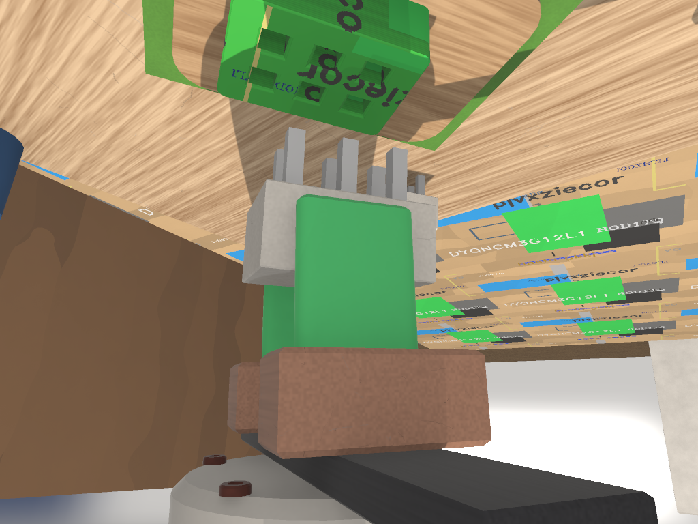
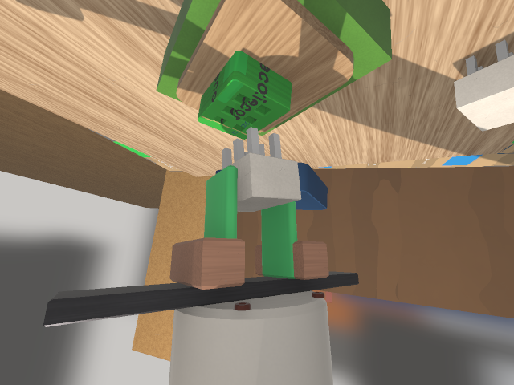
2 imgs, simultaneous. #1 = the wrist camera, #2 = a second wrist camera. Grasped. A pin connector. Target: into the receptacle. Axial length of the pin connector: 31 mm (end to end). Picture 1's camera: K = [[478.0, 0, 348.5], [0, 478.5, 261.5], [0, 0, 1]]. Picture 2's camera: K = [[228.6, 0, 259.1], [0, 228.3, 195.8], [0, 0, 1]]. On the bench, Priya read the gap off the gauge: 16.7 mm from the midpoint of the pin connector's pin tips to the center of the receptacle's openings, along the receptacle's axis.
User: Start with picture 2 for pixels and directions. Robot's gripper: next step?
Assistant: Swing the pin connector's rear end 10° to the left, pivoting on its leading end. Shift the pin connector 5.8 mm to the left and 5.2 mm further from the camera. Then guide it straight in.
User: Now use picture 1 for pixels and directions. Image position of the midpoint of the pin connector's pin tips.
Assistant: (339, 152)
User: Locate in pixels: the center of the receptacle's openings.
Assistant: (317, 78)
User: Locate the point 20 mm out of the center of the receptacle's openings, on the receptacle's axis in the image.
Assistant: (311, 150)
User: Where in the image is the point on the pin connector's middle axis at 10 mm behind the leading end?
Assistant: (337, 193)
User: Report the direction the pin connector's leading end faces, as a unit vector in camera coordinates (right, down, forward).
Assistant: [0.04, -0.98, 0.18]
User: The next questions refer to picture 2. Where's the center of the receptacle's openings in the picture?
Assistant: (240, 116)
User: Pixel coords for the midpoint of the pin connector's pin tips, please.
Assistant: (248, 142)
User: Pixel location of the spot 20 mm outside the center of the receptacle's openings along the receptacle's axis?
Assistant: (235, 151)
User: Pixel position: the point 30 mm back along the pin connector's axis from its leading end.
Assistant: (253, 203)
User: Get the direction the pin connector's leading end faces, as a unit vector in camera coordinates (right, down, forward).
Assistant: [-0.07, -0.98, 0.19]
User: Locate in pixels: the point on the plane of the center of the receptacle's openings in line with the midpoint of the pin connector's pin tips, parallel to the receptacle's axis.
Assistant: (252, 112)
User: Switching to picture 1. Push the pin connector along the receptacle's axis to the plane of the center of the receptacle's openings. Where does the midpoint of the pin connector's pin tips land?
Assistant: (343, 93)
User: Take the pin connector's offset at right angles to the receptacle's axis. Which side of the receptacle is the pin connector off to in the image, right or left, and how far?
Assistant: Right, 6.3 mm
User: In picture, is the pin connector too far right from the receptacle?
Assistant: Yes
